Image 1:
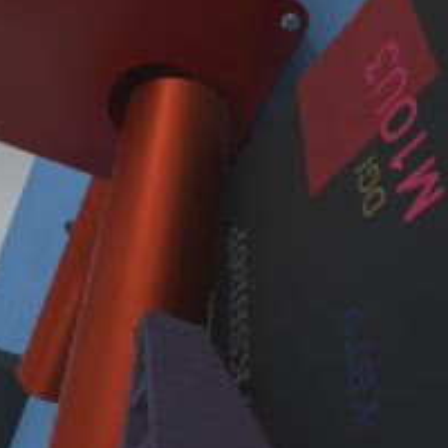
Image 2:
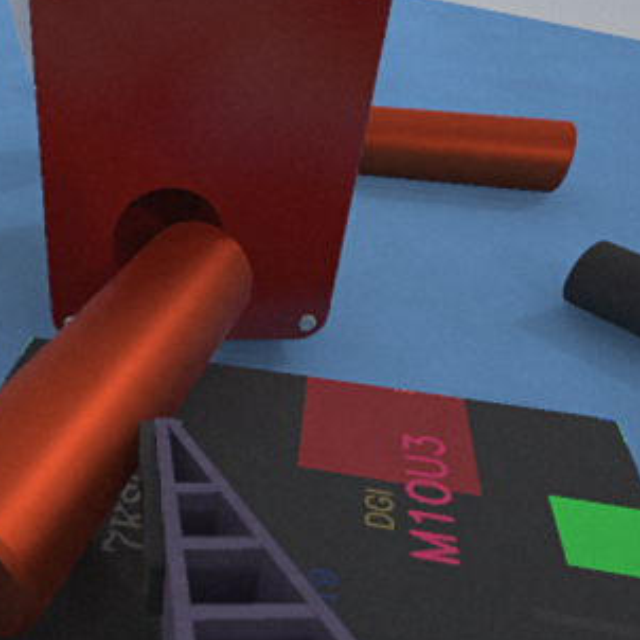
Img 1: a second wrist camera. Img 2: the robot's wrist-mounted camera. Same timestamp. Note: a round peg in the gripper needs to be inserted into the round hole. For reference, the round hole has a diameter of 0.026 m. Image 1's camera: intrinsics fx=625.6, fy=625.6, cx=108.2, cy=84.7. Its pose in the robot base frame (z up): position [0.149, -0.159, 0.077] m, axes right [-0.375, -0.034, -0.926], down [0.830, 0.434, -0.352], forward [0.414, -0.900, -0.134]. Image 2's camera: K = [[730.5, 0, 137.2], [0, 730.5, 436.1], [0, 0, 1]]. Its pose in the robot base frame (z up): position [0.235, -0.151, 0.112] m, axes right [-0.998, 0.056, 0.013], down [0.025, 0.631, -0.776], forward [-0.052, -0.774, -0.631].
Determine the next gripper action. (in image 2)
Swing the round peg's tail end 25° right and 6° farther from the camera, pivoting on its tip. Move the round peg 6 mm left and 5 mm closer to the camera. Then slide it straight in.
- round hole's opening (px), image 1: (155, 106)
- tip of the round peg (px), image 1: (179, 107)
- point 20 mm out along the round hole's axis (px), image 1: (157, 147)
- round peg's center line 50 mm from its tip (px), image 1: (146, 301)
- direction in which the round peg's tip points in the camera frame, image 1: [0.20, -0.76, 0.62]
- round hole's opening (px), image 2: (168, 243)
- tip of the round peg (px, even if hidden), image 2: (199, 274)
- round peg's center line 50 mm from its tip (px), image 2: (100, 393)
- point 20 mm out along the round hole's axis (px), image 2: (174, 285)
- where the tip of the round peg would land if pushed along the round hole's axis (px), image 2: (195, 257)
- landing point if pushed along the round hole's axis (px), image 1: (177, 91)
